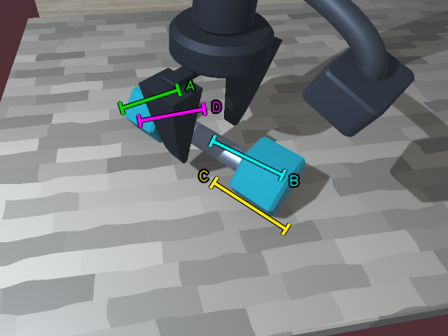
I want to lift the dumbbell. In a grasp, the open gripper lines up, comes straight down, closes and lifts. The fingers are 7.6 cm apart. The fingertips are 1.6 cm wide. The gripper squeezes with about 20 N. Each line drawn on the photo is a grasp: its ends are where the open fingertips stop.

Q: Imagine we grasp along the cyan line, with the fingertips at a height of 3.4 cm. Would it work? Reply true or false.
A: false
